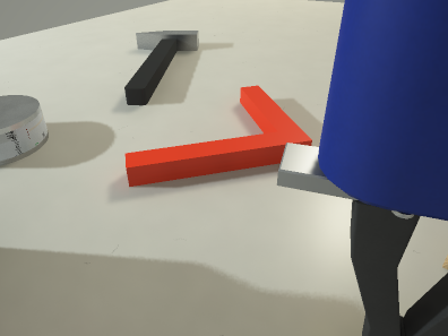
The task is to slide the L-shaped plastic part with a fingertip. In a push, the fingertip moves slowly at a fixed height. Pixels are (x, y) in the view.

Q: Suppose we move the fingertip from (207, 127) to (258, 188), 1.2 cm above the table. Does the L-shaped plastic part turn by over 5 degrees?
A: Yes
